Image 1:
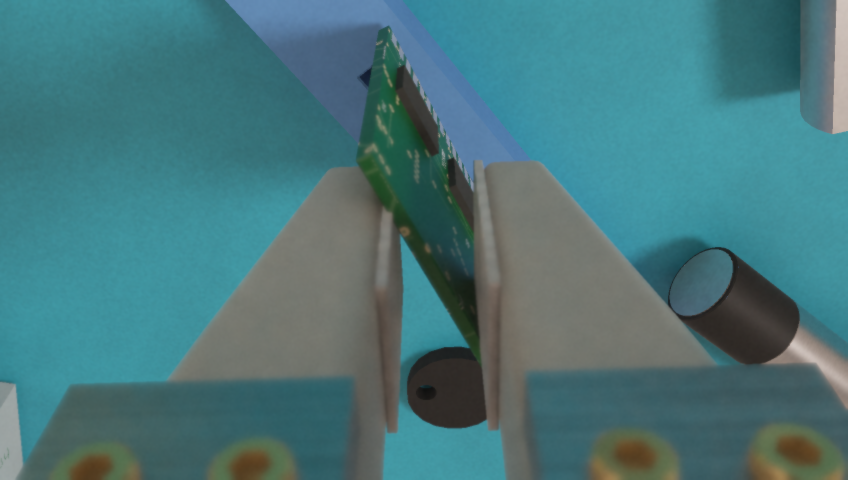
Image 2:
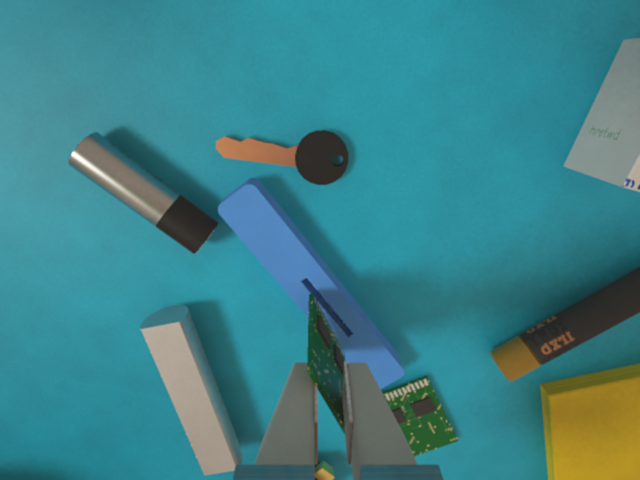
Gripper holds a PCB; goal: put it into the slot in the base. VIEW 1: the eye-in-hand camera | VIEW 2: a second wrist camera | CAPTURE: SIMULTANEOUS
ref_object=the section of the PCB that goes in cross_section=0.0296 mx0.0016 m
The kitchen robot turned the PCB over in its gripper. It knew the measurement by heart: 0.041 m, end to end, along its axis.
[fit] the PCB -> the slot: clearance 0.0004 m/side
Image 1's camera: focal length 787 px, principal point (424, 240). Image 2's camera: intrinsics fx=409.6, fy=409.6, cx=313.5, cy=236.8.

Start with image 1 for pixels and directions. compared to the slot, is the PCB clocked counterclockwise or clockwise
clockwise

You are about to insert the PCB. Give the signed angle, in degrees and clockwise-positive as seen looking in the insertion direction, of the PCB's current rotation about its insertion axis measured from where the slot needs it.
+11°

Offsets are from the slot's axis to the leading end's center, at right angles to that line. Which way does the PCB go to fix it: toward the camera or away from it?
Away from the camera, 5.5 mm.

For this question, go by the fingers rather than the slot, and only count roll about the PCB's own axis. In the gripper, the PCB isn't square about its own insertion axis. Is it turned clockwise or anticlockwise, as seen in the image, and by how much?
anticlockwise, 25°

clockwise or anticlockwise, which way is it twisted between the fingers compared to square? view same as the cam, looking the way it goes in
anticlockwise

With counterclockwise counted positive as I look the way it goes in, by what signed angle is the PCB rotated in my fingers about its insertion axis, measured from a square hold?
25°

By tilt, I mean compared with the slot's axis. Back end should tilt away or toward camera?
away
